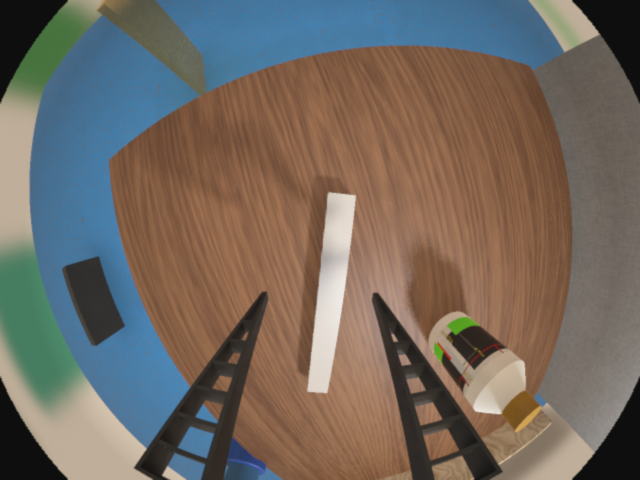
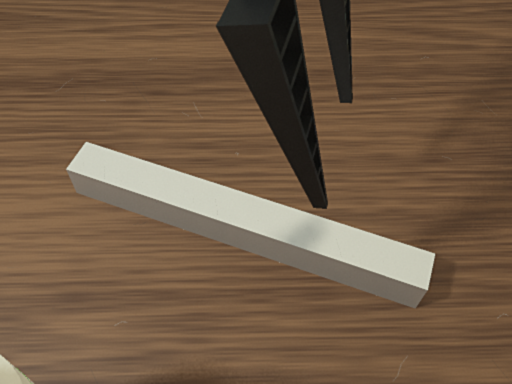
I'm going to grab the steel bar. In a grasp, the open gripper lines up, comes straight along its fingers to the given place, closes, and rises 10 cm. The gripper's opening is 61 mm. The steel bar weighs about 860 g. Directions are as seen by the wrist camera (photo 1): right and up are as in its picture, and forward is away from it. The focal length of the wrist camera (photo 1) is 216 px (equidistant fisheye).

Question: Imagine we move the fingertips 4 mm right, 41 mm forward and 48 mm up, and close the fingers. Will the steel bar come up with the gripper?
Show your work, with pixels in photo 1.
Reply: Open fingertips: (284, 219) and (364, 220)
Their height above the table: 34 mm
Way in: clear.
Between the pads: nothing. They close 10 mm short of it.
Answer: No
